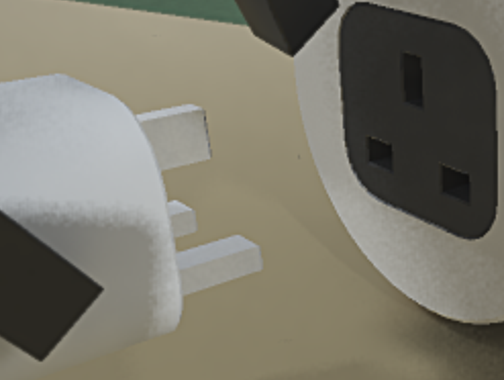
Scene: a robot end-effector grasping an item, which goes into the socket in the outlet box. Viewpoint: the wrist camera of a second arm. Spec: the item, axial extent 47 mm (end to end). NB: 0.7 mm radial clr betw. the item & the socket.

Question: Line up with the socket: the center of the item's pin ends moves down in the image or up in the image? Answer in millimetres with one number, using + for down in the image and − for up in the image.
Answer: -0.2
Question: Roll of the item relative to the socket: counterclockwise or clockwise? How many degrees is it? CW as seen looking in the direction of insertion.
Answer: counterclockwise, 3°
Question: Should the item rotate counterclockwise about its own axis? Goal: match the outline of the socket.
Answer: no
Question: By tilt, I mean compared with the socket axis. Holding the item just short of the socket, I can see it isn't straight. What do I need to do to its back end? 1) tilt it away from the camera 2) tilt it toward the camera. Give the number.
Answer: 2
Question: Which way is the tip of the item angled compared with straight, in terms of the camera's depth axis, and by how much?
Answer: Toward the camera, 2°
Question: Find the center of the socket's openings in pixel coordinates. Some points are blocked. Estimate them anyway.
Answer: [413, 120]
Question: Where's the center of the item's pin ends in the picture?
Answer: [210, 176]
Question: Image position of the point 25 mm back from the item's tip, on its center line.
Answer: [44, 218]
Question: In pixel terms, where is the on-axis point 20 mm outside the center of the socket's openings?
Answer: [321, 145]
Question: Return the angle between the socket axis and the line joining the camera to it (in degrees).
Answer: 54°
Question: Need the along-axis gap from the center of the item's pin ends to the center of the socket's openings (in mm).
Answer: 39.8 mm
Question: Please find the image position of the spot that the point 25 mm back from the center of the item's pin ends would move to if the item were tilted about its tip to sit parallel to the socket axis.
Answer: [47, 221]
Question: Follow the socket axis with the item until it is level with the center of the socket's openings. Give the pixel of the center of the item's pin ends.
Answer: [408, 122]
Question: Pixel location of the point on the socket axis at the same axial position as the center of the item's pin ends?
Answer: [214, 174]
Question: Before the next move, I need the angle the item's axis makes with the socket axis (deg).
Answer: 3°
